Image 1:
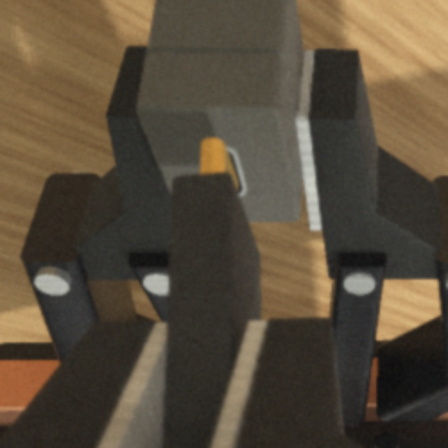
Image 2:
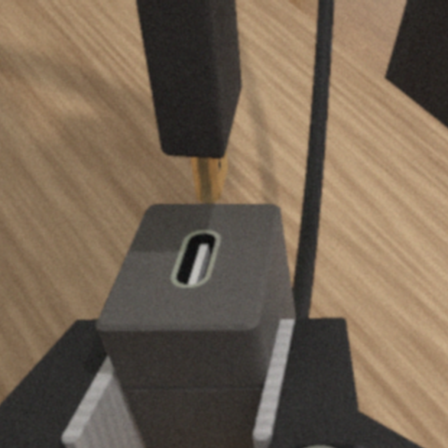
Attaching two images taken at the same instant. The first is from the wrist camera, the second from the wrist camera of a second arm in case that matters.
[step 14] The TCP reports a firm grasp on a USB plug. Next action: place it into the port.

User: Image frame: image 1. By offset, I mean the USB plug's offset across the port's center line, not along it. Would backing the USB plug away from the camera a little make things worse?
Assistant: No
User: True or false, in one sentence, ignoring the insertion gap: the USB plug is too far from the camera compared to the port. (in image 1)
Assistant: False, it is not too far from the camera.
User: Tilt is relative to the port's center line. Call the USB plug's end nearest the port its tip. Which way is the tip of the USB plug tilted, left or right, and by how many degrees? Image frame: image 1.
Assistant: Left, 5 degrees
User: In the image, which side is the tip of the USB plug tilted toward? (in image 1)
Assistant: Left
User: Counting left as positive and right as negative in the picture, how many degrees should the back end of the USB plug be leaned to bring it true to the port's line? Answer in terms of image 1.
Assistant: 5°
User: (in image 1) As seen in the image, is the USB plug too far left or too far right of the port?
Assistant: Too far left
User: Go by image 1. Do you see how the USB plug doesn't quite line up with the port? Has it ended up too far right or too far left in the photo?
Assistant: It's ended up too far left.
